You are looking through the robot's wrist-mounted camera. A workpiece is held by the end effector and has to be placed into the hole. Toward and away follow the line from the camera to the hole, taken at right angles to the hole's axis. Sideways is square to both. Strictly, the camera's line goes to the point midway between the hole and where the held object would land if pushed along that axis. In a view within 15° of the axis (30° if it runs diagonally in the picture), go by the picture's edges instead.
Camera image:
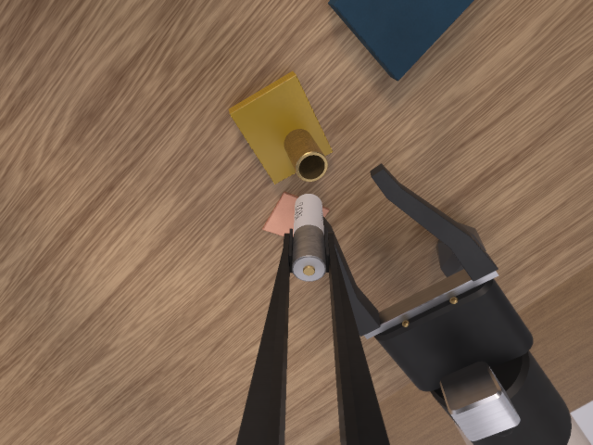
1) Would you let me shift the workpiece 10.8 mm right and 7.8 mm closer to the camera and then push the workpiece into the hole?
No. Swing the workpiece's back end 12.1° right and 6.8° farther from the camera, pivoting on its leading end. Then make that move, and push it straight in.

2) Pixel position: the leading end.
(308, 205)

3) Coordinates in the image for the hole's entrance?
(312, 167)

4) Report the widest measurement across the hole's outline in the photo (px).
27 px

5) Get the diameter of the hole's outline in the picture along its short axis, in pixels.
23 px

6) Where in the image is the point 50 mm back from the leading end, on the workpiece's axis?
(309, 269)

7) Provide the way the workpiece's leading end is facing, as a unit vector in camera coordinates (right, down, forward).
[0.02, -0.57, 0.82]

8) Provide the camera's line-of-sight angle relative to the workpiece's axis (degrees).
31.8°

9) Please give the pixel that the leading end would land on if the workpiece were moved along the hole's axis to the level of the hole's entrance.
(300, 187)
